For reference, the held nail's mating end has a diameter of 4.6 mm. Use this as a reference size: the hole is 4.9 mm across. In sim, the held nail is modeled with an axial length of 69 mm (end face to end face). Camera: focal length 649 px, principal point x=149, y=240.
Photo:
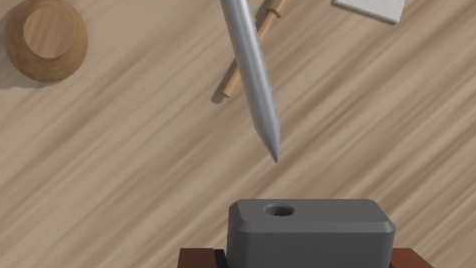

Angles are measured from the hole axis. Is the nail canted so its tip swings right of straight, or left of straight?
Right

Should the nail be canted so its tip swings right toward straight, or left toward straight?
Left

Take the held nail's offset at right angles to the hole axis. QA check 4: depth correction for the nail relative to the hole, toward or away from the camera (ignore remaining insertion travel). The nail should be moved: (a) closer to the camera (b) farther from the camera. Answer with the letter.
a

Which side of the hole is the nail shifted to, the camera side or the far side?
The far side, 1.2 mm.

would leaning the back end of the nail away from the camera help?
no

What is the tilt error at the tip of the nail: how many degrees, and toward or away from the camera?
6° toward the camera

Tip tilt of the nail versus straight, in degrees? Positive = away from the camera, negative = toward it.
-6°

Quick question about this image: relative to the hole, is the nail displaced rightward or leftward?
It's displaced leftward.
